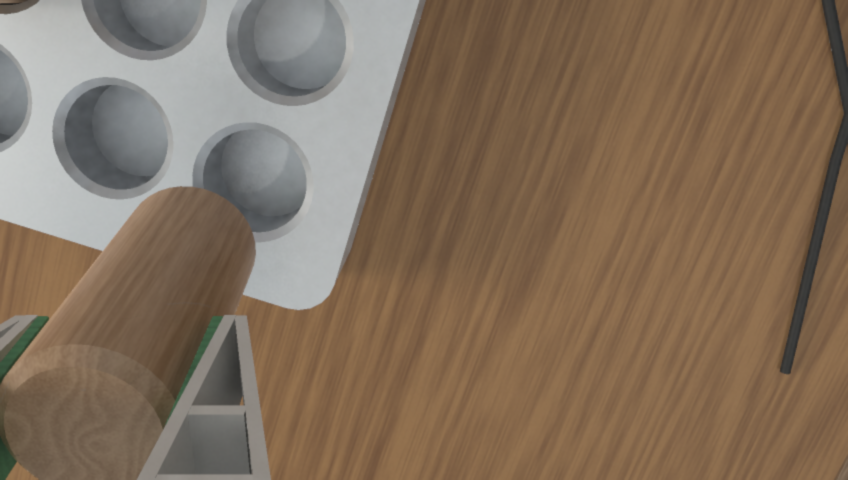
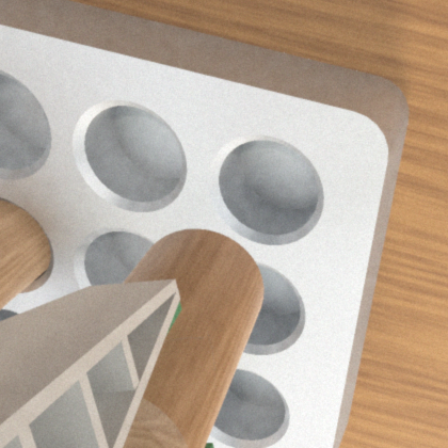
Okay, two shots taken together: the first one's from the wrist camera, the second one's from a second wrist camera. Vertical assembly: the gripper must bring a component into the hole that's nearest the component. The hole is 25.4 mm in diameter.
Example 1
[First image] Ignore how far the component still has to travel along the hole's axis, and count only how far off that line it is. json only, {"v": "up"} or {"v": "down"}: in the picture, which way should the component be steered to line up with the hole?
{"v": "up"}
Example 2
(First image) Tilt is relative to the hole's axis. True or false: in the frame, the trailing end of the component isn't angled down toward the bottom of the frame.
False
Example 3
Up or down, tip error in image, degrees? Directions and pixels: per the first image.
Up 8°
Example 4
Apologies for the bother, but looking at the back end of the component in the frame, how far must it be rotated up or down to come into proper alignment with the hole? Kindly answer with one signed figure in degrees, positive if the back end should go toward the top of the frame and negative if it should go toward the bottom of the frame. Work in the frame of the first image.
+8°
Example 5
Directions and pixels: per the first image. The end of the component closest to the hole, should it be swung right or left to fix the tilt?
It should be swung right.
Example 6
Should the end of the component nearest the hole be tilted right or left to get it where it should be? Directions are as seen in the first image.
right
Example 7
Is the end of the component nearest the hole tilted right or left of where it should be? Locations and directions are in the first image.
left
